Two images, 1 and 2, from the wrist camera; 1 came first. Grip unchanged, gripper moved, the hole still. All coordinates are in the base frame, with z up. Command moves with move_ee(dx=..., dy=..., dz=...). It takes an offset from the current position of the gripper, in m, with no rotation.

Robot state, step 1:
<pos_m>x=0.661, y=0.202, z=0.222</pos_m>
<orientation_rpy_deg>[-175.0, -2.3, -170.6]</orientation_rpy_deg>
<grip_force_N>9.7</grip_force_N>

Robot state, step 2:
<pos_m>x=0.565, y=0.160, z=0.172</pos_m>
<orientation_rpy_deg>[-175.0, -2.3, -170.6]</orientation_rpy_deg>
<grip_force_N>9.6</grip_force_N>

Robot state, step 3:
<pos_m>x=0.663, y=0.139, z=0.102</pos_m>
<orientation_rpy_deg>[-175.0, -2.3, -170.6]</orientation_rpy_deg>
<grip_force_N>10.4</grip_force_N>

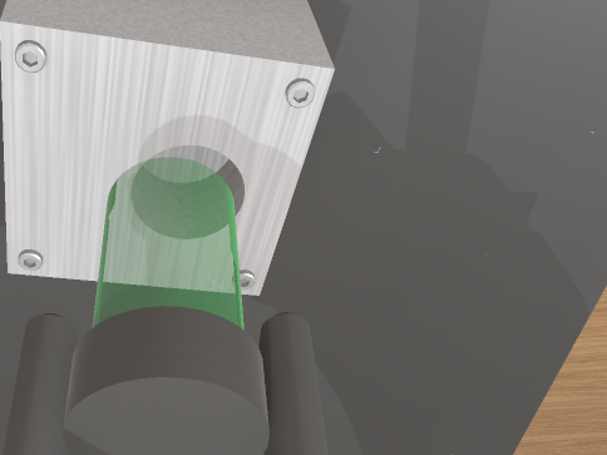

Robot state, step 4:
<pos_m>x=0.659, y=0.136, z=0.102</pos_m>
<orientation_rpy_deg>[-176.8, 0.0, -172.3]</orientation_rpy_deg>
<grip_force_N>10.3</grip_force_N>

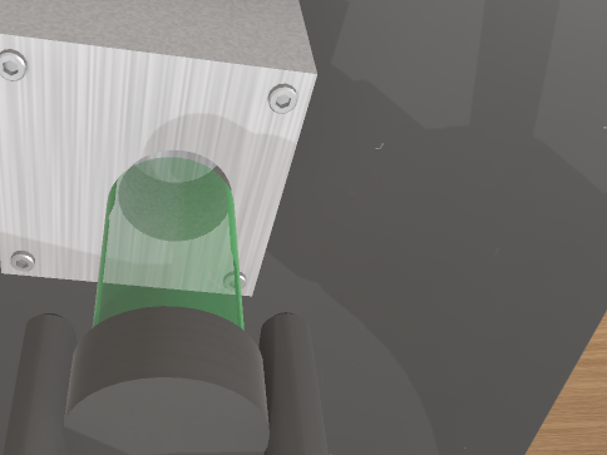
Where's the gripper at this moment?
x=0.659, y=0.136, z=0.102
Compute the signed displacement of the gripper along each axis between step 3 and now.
x=-0.004, y=-0.003, z=0.000
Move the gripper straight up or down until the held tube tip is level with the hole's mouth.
move_ee(dx=0.000, dy=0.000, dz=-0.019)
